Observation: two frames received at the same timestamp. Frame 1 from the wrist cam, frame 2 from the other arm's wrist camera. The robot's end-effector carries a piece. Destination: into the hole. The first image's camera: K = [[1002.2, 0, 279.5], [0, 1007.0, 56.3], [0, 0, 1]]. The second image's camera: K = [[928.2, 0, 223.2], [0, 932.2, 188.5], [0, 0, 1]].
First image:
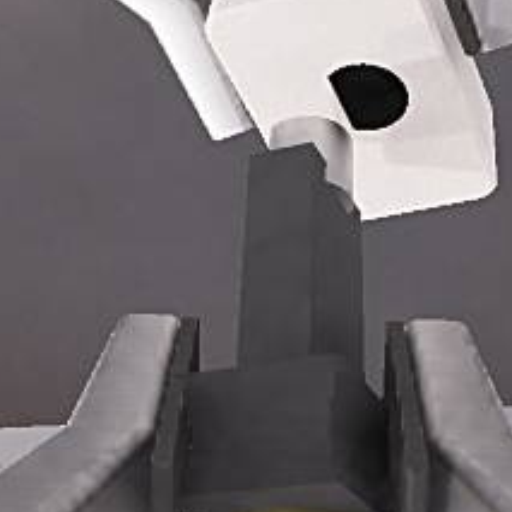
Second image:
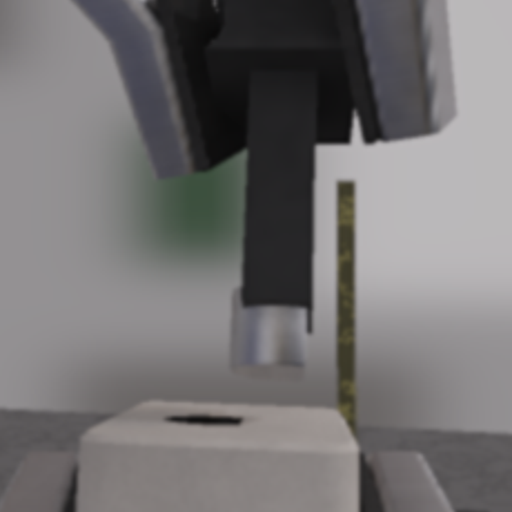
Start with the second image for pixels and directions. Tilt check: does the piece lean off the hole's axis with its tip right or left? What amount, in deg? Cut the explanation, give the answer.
Left, 0.7°
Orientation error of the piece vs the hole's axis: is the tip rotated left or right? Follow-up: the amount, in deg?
Left, 0.7°
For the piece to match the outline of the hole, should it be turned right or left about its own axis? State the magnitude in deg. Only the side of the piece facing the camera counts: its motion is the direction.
Right, 0.7°
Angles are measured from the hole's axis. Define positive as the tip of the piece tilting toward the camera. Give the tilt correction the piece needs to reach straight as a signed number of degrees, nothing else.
-12.5
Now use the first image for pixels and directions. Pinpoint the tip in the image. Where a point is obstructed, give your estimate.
(308, 140)
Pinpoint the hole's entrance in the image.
(364, 98)
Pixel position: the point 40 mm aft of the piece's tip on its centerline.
(302, 438)
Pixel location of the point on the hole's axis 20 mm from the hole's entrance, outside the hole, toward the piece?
(355, 205)
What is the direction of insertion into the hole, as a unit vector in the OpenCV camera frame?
[0.12, -0.63, 0.77]
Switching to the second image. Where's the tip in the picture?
(277, 373)
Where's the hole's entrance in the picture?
(213, 420)
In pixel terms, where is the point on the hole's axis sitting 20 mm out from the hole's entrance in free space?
(218, 258)
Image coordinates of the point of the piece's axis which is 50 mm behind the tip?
(287, 21)
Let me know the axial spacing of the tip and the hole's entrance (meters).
0.006 m
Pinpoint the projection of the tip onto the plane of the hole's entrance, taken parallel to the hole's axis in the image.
(276, 422)
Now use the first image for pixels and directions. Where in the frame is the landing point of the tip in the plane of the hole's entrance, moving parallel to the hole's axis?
(312, 110)
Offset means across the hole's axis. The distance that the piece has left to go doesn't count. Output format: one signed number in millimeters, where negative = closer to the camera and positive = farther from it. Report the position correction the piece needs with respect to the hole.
-4
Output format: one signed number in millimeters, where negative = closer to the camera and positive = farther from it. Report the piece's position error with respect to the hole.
4
